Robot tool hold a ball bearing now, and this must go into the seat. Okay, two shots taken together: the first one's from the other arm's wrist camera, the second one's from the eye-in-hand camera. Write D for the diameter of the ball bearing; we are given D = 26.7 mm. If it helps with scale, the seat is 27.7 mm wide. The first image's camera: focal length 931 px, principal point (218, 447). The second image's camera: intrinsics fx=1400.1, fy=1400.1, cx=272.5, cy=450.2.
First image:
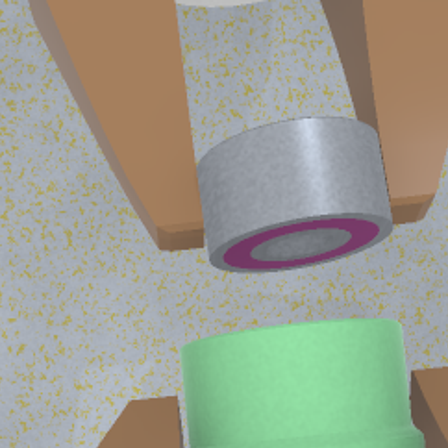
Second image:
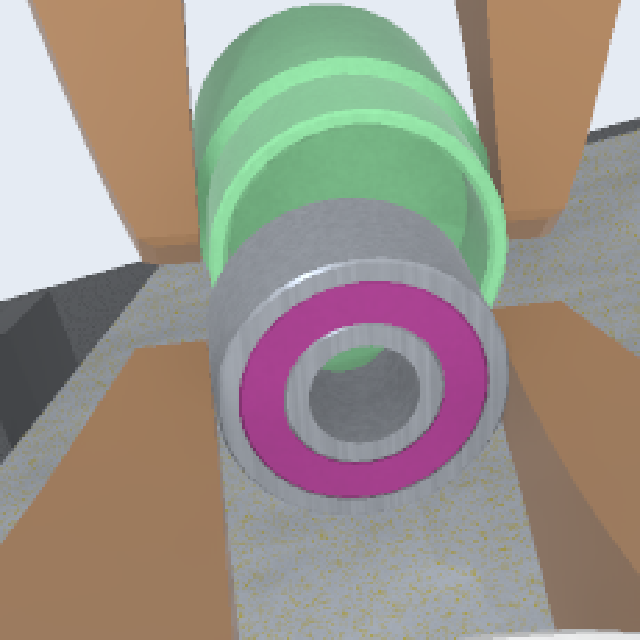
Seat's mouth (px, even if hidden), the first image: (289, 336)
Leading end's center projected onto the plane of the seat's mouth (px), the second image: (329, 276)

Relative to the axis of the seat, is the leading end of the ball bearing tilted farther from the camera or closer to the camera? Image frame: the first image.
Closer

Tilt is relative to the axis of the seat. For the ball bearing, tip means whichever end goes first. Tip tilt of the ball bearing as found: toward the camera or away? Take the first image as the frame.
As found, the tip is tilted 4° toward the camera.

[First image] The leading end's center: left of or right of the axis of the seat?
Right

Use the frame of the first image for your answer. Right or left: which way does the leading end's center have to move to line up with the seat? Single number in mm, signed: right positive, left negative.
-3.0
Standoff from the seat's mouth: 13.0 mm
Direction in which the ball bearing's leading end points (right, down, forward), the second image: [-0.11, -0.54, 0.83]
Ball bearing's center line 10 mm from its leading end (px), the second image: (358, 377)
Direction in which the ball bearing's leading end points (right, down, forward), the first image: [0.16, 0.99, -0.07]
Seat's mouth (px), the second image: (359, 258)
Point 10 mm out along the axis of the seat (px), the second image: (370, 295)
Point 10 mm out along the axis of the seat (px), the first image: (281, 266)
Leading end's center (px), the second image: (342, 325)
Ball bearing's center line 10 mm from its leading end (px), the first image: (289, 178)
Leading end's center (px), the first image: (300, 245)

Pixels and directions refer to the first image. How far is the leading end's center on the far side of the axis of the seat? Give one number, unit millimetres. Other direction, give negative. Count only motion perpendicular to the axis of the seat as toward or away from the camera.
2.0

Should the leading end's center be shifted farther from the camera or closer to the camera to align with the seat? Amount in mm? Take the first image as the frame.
2.0 mm closer

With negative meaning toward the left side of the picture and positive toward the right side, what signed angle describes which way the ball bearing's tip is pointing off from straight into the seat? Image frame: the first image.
+3°

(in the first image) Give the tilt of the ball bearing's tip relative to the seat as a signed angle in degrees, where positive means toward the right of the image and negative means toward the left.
+3°
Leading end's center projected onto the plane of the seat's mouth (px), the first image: (310, 335)

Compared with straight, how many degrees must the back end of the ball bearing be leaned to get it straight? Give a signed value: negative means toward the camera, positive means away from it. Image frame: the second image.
-5°

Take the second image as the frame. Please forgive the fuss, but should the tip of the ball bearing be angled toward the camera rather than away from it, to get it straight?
No
